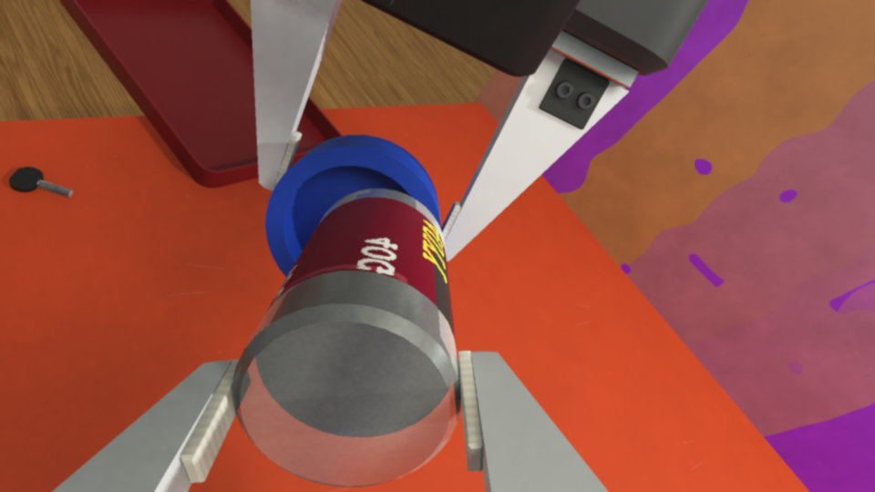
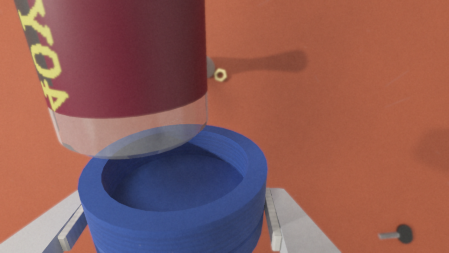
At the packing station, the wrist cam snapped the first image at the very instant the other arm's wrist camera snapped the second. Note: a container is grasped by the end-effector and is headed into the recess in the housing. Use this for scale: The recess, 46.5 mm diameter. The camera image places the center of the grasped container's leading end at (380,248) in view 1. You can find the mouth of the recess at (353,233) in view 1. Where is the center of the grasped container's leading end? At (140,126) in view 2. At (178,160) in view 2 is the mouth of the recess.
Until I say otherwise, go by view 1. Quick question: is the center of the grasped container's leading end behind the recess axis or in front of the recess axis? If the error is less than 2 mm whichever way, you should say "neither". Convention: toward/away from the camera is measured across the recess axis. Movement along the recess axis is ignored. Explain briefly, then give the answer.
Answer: View 1: leading end at (380,248), recess at (353,233)
View 2: leading end at (140,126), recess at (178,160)
Let g be the gap along the axis, d the offset away from view 1's camera, and s the offset to the right in view 1
s ≈ 9.5 mm
In view 1 it looks 1.5 mm out along the axis: 0.38 g + 0.92 d - 0.07 s = 1.5
In view 2 it looks 10.9 mm out along the axis: 0.85 g + 0.53 d + 0.05 s = 10.9
Solving: g = 14.5 mm, d = -3.7 mm
=> in front
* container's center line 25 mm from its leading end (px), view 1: (372,286)
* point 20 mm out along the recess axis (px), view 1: (344,258)
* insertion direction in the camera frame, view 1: [-0.03, -0.38, 0.92]
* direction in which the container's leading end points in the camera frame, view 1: [-0.03, -0.38, 0.92]
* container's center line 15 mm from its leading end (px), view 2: (131,74)
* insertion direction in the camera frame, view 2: [0.00, 0.91, 0.42]
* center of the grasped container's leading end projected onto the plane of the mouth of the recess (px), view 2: (146,168)
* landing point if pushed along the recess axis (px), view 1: (384,231)
